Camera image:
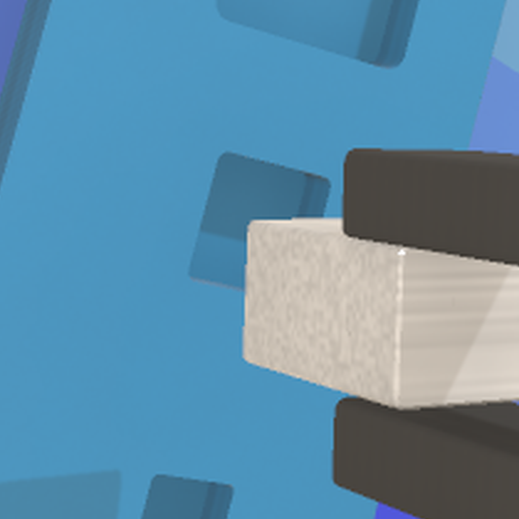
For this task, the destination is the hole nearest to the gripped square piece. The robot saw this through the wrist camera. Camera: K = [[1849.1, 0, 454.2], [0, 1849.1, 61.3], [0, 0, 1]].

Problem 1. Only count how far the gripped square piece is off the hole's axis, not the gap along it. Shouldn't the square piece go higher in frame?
Yes
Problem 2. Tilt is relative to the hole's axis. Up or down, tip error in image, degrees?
Down 3.5°
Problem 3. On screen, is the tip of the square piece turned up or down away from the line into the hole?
down
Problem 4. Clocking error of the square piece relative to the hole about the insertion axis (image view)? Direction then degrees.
CCW 12.3 deg
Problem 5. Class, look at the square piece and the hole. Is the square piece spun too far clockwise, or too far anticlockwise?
anticlockwise
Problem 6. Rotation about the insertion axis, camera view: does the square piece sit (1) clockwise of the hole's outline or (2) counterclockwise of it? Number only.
2
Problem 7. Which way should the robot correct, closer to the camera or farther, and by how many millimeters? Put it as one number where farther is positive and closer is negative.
+4.5 mm
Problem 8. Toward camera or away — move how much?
4.5 mm away from the camera.
